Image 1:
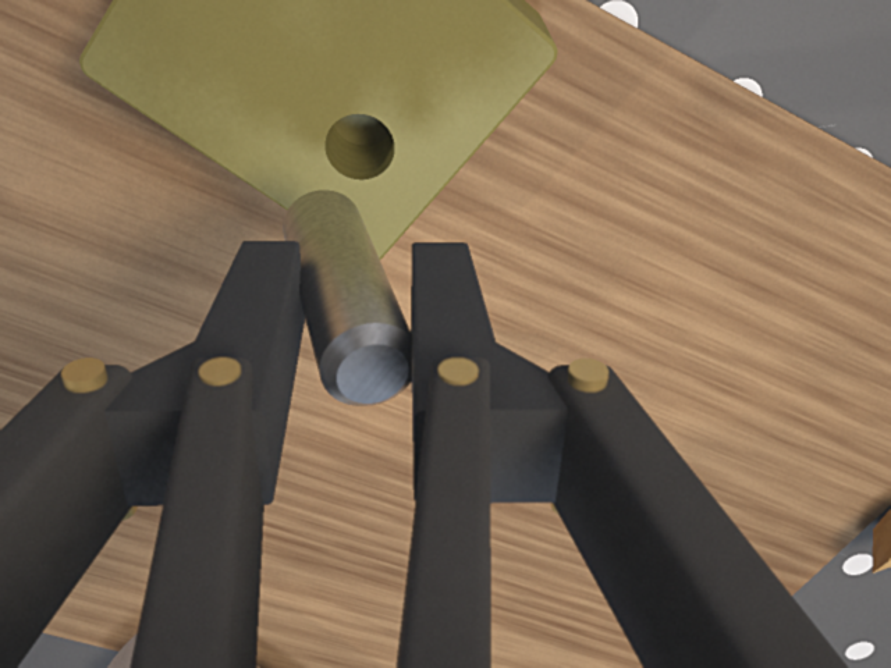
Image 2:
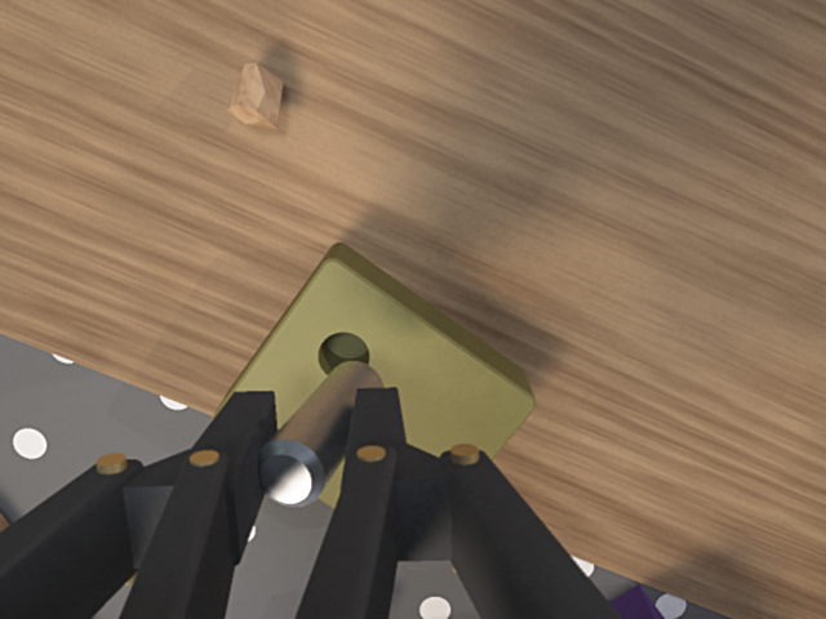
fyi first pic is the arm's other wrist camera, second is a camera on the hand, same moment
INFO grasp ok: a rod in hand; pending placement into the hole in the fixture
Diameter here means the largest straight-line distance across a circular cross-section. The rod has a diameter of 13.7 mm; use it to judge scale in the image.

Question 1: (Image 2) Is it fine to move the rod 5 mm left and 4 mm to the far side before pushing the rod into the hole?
No. Swing the rod's tail end 12.6 degrees right and 3.3 degrees to the near side, pivoting on its tip. Then make that move, and push it straight in.
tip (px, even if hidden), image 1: [320, 221]
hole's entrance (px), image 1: [360, 147]
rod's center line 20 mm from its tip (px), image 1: [340, 277]
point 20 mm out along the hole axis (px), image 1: [355, 189]
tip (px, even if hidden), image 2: [358, 385]
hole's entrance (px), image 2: [343, 356]
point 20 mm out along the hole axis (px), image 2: [337, 383]
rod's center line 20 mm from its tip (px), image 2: [331, 420]
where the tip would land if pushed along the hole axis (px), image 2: [364, 347]
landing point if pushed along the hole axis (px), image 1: [331, 158]
